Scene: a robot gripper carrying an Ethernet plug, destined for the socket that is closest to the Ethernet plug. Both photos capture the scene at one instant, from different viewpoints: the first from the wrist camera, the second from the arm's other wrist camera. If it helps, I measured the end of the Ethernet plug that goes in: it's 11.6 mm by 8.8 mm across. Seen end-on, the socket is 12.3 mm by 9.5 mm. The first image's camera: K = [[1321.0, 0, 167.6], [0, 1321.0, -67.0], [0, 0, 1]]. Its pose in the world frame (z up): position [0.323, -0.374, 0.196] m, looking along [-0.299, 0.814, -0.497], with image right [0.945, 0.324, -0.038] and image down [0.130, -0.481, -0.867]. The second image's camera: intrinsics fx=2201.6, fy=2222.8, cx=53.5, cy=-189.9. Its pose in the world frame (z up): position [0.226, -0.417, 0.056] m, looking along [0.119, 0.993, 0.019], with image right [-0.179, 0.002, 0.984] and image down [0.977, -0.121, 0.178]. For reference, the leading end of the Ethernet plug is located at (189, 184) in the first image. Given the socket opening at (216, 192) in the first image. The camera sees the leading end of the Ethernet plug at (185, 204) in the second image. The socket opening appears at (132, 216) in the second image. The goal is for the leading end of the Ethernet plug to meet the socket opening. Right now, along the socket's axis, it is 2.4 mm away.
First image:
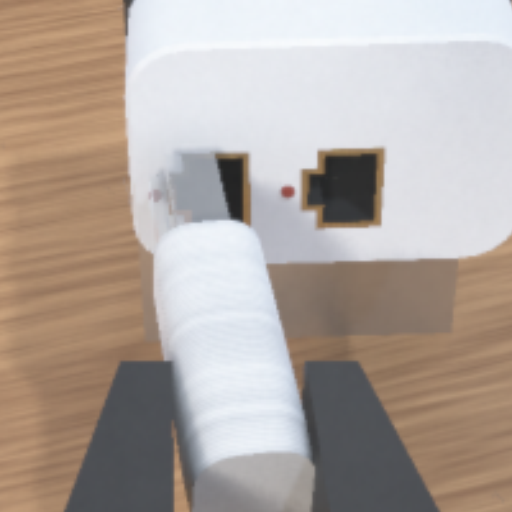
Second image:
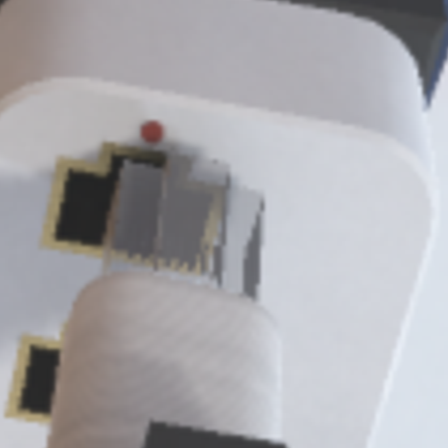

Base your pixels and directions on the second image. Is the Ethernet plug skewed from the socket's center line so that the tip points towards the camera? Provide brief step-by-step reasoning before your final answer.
If it were straight, the Ethernet plug would be seen about 36° from end-on
It's seen about 42° from end-on
Its back end leans 42 - 36 = 6° away from the camera, so its tip points towards the camera
=> Yes

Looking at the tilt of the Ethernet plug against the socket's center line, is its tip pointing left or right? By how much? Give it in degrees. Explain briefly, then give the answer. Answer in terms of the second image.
Tip at (185, 204)
20 mm back along its center line: (166, 389)
If it were straight, that would be at (183, 366)
The difference has a component of 15.9 px left
At about 13.58 px/mm, that's 15.9 / 13.58 = 1.2 mm
Its back end leans asin(1.2 / 20) = 3° that way, so its tip points right
=> 3° right

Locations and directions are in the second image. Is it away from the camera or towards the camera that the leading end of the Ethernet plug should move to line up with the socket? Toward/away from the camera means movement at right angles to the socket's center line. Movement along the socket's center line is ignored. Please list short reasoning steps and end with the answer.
The second image: tip at (185, 204), socket at (132, 216)
The first image: tip at (189, 184), socket at (216, 192)
Let g be the gap along the axis, d the offset away from the second image's camera, and s the offset to the right in the second image
s ≈ 4.3 mm
In the second image it looks -1.2 mm out along the axis: 0.59 g + 0.81 d - 0.02 s = -1.2
In the first image it looks -1.3 mm out along the axis: 0.66 g - 0.11 d - 0.75 s = -1.3
Solving: g = 2.4 mm, d = -3.1 mm
=> Away

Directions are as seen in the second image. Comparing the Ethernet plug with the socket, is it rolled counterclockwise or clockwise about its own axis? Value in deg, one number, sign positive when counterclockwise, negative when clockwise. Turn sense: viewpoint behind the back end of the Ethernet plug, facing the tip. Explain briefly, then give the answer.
Across its tip, its midline runs from (116, 187) to (254, 220)
Matched to the socket, that would run from (115, 189) to (255, 218)
So it's rolled about 2° clockwise
=> -2

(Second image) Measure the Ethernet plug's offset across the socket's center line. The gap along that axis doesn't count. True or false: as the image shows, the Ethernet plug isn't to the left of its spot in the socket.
True
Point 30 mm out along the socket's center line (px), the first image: (225, 359)
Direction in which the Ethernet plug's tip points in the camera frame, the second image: [0.12, -0.53, 0.84]
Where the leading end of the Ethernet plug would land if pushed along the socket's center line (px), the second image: (185, 186)
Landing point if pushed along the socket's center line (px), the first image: (188, 173)

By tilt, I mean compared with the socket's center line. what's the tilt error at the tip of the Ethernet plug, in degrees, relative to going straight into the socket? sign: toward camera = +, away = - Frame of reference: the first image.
+2°

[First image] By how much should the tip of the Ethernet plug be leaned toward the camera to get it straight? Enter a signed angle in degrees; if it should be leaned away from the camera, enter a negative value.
-2°
